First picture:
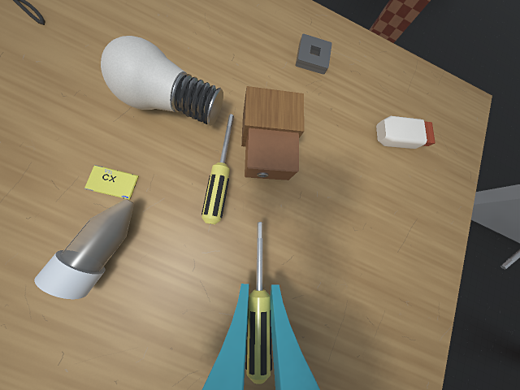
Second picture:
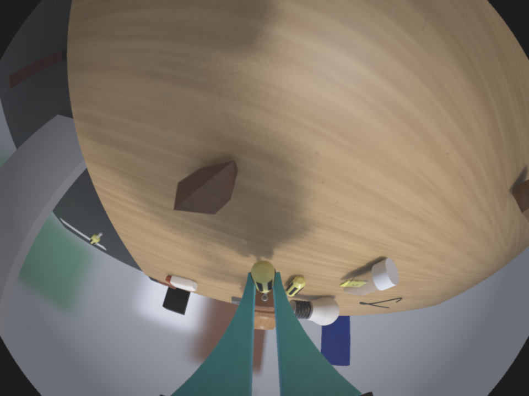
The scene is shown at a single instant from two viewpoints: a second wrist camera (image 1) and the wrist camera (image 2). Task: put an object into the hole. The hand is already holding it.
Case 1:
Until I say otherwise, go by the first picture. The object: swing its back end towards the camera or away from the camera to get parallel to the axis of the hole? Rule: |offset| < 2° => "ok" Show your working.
If it were straight, the object would be seen about 86° from end-on
It's seen about 80° from end-on
Its back end leans 86 - 80 = 6° towards the camera, so its tip points away from the camera
So: Away
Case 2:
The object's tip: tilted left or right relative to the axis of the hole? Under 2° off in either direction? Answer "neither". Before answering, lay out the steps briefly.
Tip at (260, 222)
50 mm back along its center line: (259, 311)
If it were straight, that would be at (257, 308)
The difference has a component of 1.5 px right
At about 1.75 px/mm, that's 1.5 / 1.75 = 0.9 mm
Its back end leans asin(0.9 / 50) = 1° that way, so its tip points left
So: neither
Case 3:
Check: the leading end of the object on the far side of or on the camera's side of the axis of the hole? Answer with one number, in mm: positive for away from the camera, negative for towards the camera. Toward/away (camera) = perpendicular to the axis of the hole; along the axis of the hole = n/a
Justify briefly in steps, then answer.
The first picture: tip at (260, 222), hole at (262, 176)
The second picture: tip at (265, 292), hole at (264, 297)
Let g be the gap along the axis, d the offset away from the first picture's camera, and s the offset to the right in the first picture
s ≈ -1.0 mm
In the first picture it looks 29.0 mm out along the axis: 0.96 g + 0.28 d = 29.0
In the second picture it looks 4.6 mm out along the axis: 0.22 g + 0.97 d = 4.6
Solving: g = 30.9 mm, d = -2.3 mm
So: -2.3
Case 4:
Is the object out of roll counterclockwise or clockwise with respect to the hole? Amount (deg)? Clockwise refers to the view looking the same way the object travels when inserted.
Unclear from this view: somewhere between 30° clockwise and 40° counterclockwise. I'd look again from closer, or from another side.
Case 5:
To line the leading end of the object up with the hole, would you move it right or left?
Right
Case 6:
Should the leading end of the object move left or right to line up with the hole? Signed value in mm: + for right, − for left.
1.0
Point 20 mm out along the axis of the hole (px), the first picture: (262, 205)
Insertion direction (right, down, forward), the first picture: [0.03, -0.98, 0.19]
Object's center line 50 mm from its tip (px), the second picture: (264, 282)
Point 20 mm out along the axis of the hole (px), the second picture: (264, 293)
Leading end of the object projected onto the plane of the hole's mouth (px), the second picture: (265, 299)
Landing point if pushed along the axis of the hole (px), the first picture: (261, 175)
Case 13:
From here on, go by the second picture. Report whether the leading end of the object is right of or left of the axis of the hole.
Right
